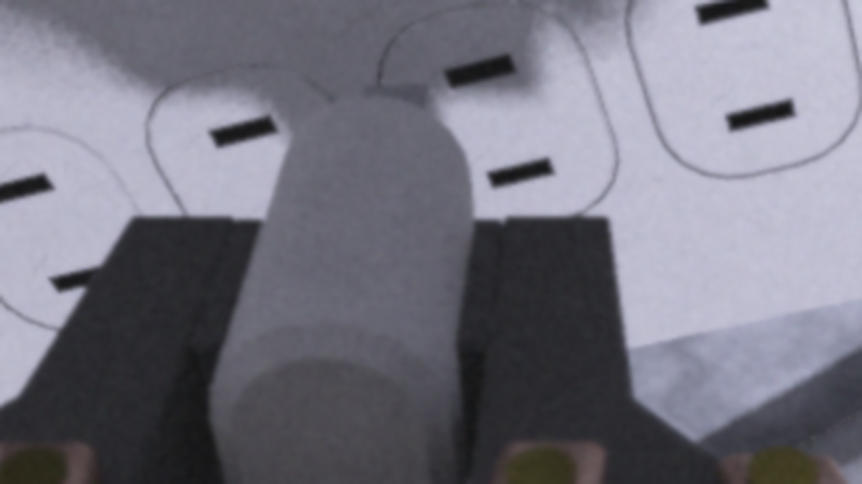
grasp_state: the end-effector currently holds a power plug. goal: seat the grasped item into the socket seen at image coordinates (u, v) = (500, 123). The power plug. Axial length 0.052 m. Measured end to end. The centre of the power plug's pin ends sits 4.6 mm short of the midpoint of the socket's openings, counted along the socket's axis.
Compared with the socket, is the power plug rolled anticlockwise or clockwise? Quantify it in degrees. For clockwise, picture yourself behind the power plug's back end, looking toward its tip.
16 deg clockwise
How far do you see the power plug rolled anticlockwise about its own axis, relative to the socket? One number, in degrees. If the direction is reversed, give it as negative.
-16
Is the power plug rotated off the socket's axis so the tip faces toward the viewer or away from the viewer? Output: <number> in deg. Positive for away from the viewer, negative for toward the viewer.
+4
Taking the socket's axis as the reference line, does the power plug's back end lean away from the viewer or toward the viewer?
Toward
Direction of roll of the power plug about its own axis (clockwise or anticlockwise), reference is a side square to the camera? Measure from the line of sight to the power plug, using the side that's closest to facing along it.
Anticlockwise
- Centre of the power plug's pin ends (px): x=403, y=146
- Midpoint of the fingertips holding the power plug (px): x=381, y=296
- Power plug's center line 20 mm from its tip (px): x=384, y=256
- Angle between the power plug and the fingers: 4 deg
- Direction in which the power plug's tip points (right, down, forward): [-0.05, -0.58, 0.81]
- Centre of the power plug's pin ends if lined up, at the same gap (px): x=497, y=147
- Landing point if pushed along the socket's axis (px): x=409, y=123
